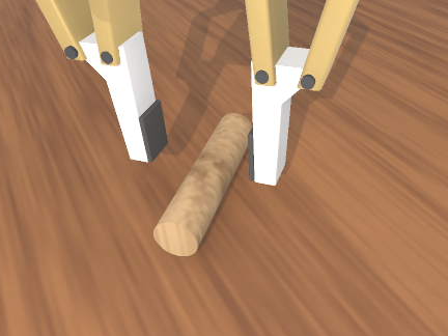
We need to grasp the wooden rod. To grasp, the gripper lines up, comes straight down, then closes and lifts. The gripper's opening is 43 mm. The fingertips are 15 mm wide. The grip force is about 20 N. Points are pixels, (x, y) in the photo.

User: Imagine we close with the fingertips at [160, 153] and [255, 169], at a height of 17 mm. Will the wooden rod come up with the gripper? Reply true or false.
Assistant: false
